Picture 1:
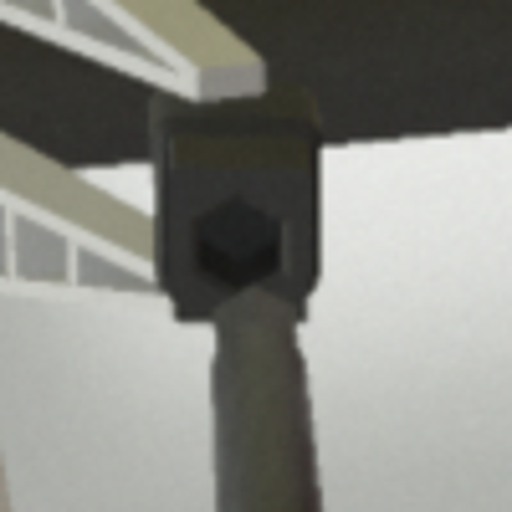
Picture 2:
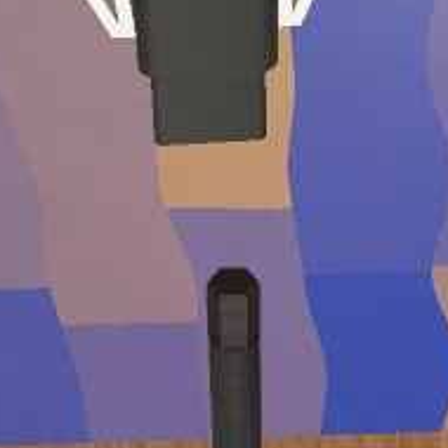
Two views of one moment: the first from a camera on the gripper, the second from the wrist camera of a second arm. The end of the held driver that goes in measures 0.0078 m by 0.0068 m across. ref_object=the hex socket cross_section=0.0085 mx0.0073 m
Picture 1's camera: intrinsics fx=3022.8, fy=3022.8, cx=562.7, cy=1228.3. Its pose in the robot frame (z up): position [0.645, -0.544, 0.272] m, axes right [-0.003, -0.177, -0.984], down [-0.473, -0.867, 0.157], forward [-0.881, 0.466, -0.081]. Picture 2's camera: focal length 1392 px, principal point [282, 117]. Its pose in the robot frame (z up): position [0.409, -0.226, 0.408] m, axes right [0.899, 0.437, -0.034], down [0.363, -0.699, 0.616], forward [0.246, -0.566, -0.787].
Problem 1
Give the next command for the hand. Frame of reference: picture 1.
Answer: Twist the held driver 4 degrees clockwise, as seen from its rear end. Shift the held driver 0.8 mm left and 2.7 mm to the far side. Then guide it straight in.
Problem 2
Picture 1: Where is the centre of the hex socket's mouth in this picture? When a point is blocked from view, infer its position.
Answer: [240, 248]
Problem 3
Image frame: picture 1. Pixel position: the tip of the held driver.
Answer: [255, 329]
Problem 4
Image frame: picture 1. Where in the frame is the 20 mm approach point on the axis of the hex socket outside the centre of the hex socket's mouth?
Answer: [245, 322]
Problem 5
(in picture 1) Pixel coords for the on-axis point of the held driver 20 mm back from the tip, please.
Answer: [262, 417]
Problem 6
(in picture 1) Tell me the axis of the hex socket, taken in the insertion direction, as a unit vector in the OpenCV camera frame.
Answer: [-0.11, -0.58, 0.81]
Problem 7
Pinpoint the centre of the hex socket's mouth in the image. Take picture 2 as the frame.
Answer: [208, 114]
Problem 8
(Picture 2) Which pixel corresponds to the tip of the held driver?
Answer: [233, 281]
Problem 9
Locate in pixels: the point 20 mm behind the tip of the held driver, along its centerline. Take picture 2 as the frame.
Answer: [235, 379]
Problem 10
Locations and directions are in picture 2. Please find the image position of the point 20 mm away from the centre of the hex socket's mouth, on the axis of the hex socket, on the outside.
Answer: [212, 231]
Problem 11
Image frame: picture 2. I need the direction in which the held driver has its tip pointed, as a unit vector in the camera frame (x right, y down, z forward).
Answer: [0.00, -0.82, -0.58]
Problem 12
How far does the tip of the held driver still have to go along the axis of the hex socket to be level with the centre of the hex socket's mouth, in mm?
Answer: 30.0 mm
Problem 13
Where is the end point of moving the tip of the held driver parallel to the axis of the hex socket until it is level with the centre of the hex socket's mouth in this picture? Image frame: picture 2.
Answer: [229, 110]
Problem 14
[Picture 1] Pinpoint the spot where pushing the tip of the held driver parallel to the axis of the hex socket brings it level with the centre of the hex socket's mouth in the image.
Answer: [247, 217]
